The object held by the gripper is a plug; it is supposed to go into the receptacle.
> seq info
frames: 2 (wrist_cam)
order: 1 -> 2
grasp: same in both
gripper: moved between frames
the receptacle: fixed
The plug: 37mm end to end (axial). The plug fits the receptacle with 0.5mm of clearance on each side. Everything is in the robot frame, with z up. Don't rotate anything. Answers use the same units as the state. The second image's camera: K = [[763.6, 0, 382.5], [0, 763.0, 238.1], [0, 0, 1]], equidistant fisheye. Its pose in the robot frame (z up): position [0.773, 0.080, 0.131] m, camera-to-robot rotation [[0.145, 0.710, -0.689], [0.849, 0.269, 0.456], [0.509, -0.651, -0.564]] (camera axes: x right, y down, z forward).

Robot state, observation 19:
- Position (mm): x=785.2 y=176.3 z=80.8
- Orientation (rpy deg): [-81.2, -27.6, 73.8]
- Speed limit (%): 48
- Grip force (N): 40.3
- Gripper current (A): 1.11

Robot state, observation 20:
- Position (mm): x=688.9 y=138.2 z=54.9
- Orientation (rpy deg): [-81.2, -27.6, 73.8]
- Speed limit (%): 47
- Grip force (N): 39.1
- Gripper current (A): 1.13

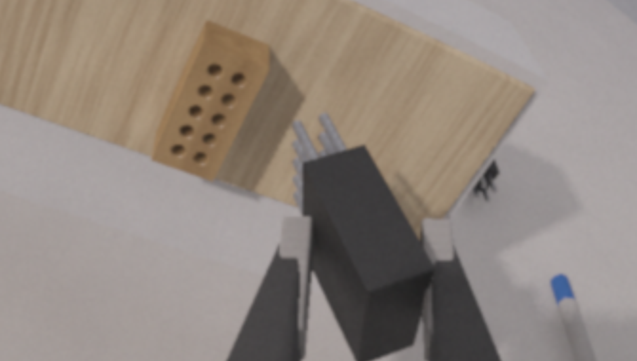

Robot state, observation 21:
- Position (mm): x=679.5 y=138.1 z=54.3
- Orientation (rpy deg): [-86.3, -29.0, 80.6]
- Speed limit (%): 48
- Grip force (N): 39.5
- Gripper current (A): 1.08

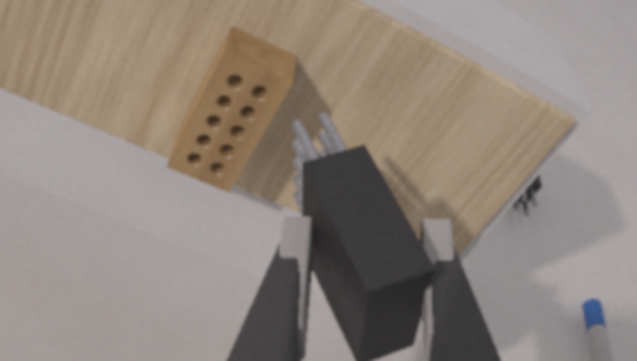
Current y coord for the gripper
138.1
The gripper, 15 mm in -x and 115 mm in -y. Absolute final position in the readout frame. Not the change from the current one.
x=664.5 y=23.1 z=54.3
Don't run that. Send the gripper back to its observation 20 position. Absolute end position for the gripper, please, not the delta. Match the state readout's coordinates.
x=688.9 y=138.2 z=54.9
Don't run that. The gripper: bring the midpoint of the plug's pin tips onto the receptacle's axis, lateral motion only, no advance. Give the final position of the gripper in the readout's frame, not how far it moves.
x=677.4 y=122.6 z=48.3
